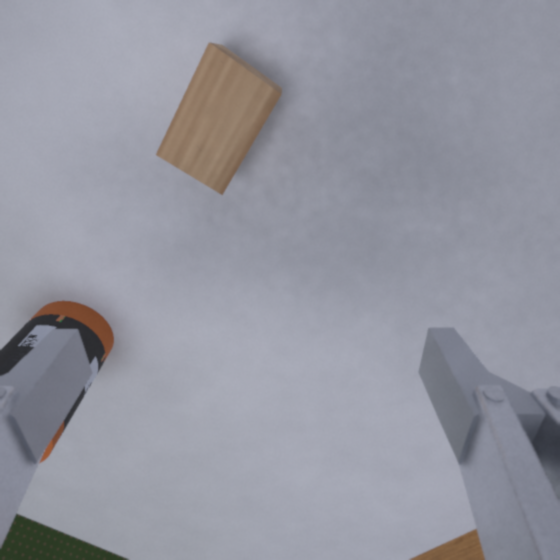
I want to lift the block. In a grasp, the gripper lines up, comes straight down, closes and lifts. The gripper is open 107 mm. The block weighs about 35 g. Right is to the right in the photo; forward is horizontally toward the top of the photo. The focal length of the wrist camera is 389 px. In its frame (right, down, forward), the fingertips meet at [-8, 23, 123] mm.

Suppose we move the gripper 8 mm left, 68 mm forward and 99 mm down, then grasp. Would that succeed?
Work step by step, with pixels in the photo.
Open fingertips: [127, 92] and [364, 89]
Their height above the table: 12 mm
Way in: clear.
The fingers overlap it by 25 mm from their tips.
Width at the pads: 43 mm
Once gripped, the pads press on it about 10° from head-on.
Weight: about 35 g
Center of mass: [222, 119], 13 mm horizontally from the middle of where it's gripped
The pads can hold that.
Answer: Yes
